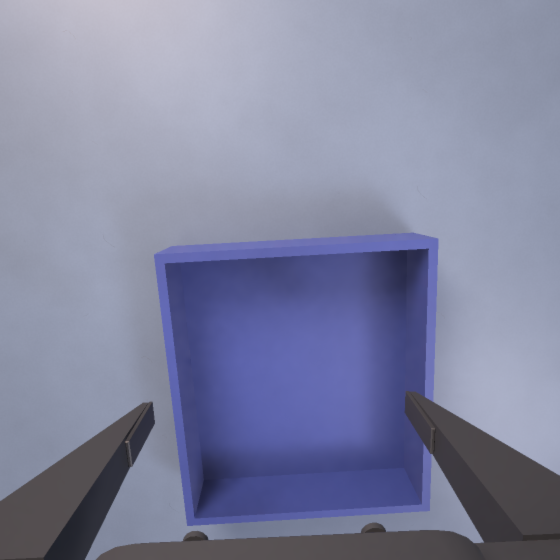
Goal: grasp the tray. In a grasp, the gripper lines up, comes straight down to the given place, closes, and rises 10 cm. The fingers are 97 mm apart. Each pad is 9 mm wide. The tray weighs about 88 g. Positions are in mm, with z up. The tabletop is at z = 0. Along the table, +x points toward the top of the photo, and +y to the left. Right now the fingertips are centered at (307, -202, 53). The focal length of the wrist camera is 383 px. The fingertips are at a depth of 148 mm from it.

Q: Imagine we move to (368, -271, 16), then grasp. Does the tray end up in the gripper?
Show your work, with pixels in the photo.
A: Open fingertips: (322, 243) and (536, 235)
Their height above the table: 16 mm
Way in: a finger hits the tray at (325, 244).
Answer: No.
